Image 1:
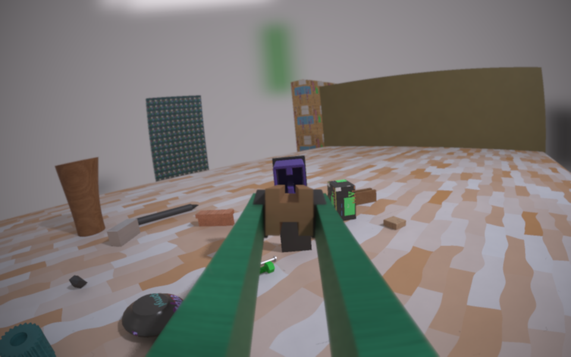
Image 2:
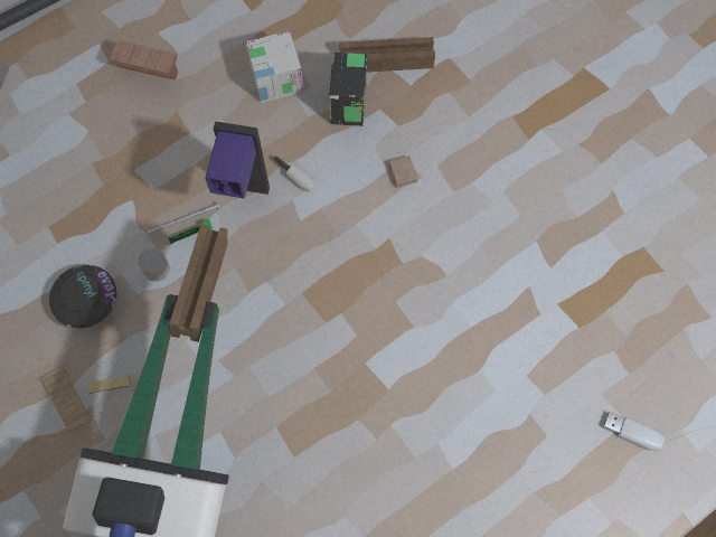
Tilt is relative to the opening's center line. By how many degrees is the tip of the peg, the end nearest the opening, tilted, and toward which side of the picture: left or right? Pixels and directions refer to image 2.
2° to the right
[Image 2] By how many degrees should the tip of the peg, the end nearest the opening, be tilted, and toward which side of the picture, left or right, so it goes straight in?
2° to the left
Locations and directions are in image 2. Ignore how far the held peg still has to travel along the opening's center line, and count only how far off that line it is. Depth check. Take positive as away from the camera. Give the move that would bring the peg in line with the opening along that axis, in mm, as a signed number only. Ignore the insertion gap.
-5.2
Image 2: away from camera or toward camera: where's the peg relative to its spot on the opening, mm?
away from camera, 5.2 mm
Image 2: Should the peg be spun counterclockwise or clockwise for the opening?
Counterclockwise
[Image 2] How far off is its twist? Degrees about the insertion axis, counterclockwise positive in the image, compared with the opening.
-5
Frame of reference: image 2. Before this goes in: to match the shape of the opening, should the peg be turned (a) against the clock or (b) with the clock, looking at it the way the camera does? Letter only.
a
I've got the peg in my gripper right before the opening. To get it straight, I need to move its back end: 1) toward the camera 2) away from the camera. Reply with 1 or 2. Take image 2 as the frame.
2
